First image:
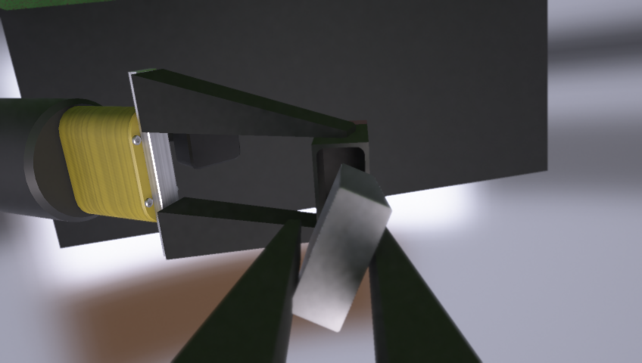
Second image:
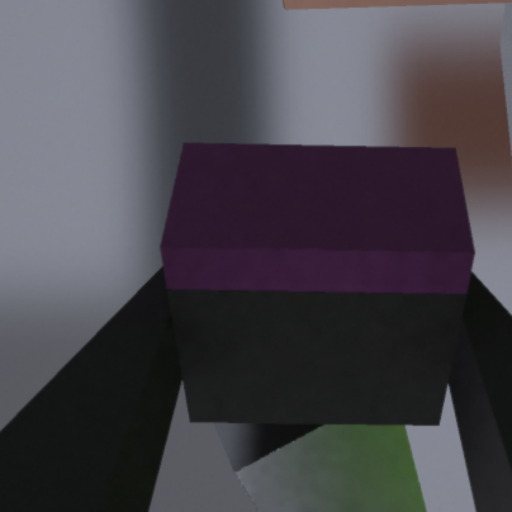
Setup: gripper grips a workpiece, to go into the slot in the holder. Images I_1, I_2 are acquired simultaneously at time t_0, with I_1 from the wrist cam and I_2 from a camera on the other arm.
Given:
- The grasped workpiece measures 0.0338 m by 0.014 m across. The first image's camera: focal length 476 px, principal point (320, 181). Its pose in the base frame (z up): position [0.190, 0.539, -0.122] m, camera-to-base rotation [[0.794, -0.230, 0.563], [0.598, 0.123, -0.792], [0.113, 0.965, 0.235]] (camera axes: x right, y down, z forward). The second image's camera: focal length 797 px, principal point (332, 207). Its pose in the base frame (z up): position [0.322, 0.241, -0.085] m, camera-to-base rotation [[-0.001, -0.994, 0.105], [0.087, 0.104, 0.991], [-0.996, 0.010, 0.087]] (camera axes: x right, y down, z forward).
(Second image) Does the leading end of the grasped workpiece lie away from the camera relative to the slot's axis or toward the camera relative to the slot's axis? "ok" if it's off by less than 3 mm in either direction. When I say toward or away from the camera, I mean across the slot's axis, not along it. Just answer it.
ok
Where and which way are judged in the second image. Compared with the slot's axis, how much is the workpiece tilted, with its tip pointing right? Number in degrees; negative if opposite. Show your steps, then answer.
Tip at (301, 400)
30 mm back along its center line: (332, 475)
If it were straight, that would be at (302, 480)
The difference has a component of 30.2 px right
At about 4.61 px/mm, that's 30.2 / 4.61 = 6.6 mm
Its tail end leans asin(6.6 / 30) = 13° that way, so its tip points left
Final answer: -13
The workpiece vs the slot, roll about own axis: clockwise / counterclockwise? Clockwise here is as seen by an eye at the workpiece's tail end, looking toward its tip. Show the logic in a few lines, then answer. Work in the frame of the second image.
Across its tip, its midline runs from (221, 443) to (379, 360)
Matched to the slot, that would run from (217, 410) to (389, 391)
So it's rolled about 25° clockwise
Final answer: Clockwise
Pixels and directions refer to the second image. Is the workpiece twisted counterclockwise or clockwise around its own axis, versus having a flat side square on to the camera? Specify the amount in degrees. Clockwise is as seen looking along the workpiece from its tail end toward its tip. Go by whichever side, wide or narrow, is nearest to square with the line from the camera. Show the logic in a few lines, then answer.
Across its tip, its midline runs from (221, 443) to (379, 360)
Square to the camera, that would run from (219, 437) to (382, 365)
So it's rolled about 5° clockwise
Final answer: Clockwise, 5 deg
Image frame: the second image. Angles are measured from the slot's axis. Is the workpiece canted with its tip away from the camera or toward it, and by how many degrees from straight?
Tip toward the camera, 2°
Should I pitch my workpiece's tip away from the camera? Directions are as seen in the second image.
Yes.
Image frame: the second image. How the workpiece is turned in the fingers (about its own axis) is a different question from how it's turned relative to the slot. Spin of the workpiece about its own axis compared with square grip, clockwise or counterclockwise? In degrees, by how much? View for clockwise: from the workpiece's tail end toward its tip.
Clockwise, 21 deg
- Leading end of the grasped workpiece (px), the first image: (341, 208)
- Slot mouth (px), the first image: (342, 193)
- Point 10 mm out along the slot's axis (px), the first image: (341, 202)
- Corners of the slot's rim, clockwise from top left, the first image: (315, 148), (364, 146), (367, 235), (321, 236)
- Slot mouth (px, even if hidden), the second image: (315, 368)
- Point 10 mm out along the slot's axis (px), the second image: (315, 400)
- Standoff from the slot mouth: 10.2 mm
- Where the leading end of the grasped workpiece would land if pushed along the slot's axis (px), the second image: (301, 368)
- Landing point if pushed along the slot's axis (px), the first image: (342, 199)
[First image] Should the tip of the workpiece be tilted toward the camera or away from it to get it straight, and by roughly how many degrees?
Toward the camera, 13°
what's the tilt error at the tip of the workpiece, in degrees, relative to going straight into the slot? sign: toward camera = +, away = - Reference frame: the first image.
-13°
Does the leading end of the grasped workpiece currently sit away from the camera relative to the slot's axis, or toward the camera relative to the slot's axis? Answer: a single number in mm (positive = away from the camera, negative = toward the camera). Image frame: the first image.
2.5
